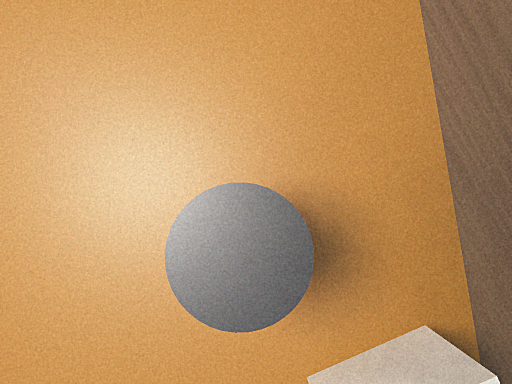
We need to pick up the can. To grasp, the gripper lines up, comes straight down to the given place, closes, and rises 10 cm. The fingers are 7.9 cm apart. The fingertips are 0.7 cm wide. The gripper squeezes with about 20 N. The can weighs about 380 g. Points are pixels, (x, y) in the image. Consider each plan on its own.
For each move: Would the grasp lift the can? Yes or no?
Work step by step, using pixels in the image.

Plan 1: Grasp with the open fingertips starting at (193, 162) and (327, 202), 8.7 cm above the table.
Way in: clear.
The fingers overlap it by 2.3 cm from their tips.
They meet a corner or a slope.
That's too steep for friction to hold.
Answer: No

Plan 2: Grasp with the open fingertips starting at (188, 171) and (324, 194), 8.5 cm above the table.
Way in: clear.
The fingers overlap it by 2.5 cm from their tips.
They meet a corner or a slope.
That's too steep for friction to hold.
Answer: No
